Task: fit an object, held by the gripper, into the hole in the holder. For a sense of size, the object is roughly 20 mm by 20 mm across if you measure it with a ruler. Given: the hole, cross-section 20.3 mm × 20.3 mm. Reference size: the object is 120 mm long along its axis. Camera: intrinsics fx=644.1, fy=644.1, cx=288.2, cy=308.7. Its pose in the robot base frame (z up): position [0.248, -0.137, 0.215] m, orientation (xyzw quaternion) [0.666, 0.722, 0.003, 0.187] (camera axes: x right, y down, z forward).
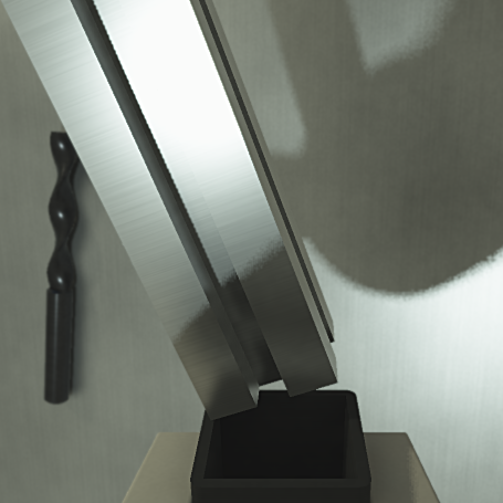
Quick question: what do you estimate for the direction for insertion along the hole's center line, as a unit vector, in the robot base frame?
[0.99, 0.00, -0.16]

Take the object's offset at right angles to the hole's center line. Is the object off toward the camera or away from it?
away

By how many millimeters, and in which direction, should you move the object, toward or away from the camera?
12.6 mm toward the camera

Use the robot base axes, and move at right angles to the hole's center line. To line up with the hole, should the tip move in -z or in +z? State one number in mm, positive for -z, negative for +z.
-11.7

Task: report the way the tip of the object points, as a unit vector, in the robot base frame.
[0.91, 0.33, -0.24]

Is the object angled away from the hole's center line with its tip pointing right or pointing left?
right

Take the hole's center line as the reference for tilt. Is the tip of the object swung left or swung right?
It's swung right.

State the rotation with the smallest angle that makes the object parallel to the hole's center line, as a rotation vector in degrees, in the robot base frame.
[-3, -6, -19]

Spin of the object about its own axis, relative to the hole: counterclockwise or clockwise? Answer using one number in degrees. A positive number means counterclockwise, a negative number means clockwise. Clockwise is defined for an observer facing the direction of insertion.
-2

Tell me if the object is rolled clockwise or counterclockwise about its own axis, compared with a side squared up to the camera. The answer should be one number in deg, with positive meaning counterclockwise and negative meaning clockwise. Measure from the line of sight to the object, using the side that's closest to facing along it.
-14

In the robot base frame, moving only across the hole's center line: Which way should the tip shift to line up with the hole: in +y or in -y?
+y

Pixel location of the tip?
[276, 367]

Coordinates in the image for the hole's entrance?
[281, 432]

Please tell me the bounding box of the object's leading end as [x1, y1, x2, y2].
[210, 321, 338, 420]

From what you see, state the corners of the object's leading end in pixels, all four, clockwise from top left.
[226, 354], [333, 321], [338, 382], [210, 420]

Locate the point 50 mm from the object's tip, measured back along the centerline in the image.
[141, 54]

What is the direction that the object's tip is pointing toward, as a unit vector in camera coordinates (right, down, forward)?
[0.35, 0.85, 0.39]

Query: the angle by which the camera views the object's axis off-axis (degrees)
63°

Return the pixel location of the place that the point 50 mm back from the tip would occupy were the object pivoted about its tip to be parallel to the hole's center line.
[273, 28]

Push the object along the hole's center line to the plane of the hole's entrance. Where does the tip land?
[276, 387]

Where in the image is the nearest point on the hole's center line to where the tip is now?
[281, 411]
